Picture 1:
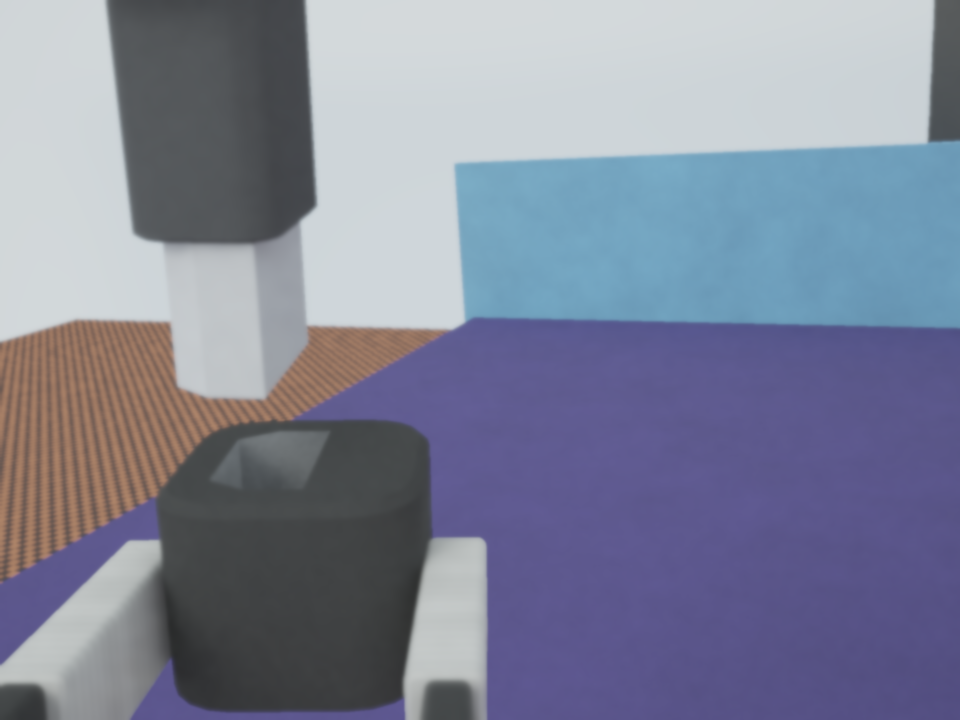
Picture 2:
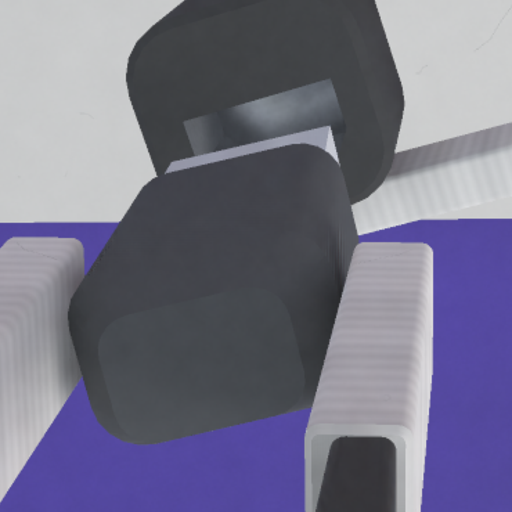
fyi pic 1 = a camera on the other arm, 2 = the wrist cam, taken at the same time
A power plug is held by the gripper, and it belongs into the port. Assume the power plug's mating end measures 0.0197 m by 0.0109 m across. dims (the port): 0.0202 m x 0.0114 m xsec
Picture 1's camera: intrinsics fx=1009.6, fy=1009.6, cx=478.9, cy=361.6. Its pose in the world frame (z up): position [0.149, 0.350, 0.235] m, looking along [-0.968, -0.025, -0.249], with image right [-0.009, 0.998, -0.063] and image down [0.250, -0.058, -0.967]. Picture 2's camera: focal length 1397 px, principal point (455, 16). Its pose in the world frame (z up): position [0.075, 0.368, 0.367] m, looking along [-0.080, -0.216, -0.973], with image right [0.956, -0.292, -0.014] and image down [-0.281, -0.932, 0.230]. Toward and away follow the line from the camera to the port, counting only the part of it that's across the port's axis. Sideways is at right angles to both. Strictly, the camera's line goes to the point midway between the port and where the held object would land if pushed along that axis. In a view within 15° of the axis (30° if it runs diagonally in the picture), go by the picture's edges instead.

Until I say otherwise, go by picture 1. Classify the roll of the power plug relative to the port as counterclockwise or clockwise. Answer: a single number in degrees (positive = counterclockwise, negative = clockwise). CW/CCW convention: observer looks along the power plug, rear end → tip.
-4.2
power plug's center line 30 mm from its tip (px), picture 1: (221, 112)
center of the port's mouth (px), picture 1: (271, 458)

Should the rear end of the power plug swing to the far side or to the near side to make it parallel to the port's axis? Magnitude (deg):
far side, 4.3 degrees

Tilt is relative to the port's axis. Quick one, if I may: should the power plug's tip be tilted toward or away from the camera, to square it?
Toward

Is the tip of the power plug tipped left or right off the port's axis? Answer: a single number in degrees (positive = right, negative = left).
0.4
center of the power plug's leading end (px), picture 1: (243, 369)
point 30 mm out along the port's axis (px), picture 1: (253, 212)

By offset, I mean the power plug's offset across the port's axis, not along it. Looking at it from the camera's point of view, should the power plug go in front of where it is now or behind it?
front

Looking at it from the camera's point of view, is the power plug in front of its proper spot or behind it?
behind
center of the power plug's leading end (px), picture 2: (261, 185)
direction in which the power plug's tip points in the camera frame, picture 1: [0.00, 0.94, 0.33]
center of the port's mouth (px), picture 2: (270, 140)
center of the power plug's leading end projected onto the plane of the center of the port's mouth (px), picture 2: (275, 159)
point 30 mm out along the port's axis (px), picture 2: (228, 215)
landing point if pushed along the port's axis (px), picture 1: (250, 458)
